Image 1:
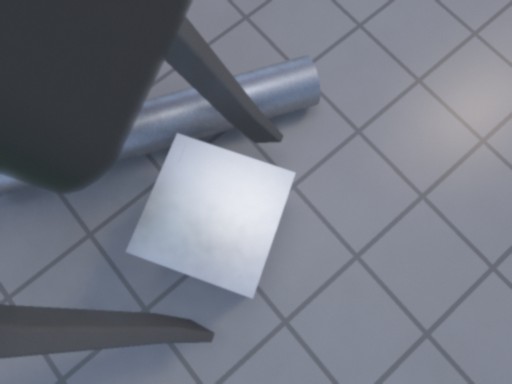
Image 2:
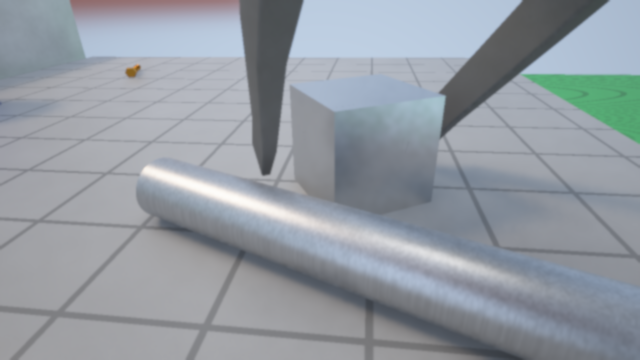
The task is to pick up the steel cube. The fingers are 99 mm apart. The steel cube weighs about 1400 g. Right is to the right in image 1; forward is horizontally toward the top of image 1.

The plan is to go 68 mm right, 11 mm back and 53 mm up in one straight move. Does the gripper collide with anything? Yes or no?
No
